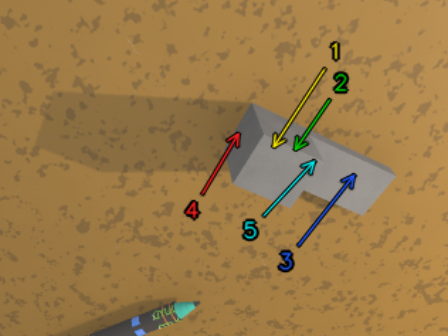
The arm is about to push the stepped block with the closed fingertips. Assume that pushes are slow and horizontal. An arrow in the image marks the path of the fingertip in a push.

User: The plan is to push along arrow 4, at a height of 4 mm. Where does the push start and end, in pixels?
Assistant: From [202, 193] to [238, 133]

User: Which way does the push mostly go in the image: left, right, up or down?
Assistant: up

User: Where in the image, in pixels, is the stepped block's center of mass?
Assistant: [291, 160]

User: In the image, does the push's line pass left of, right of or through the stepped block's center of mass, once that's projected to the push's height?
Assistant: Left of it

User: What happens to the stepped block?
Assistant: It slides, and turns clockwise by about 25° (seen from above).
